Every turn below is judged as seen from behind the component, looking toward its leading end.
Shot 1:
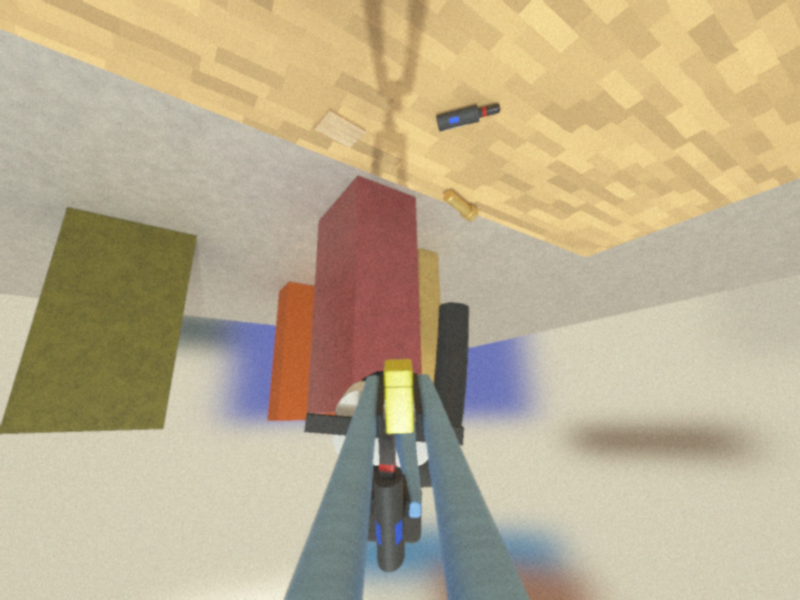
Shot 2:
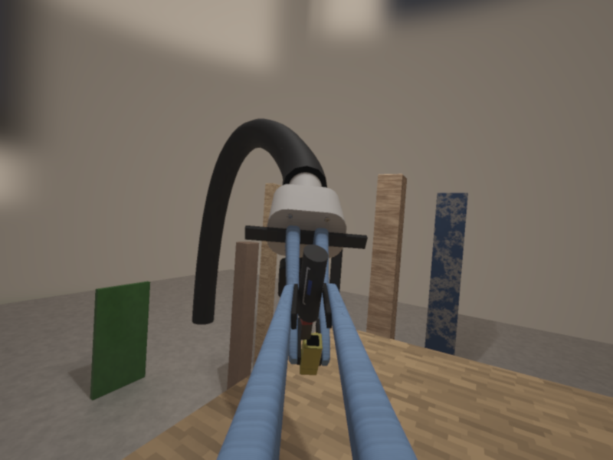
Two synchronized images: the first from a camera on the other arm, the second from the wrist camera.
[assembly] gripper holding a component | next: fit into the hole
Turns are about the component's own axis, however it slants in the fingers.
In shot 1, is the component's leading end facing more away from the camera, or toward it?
Toward

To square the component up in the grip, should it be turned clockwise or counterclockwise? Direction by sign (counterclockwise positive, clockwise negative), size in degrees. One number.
-12
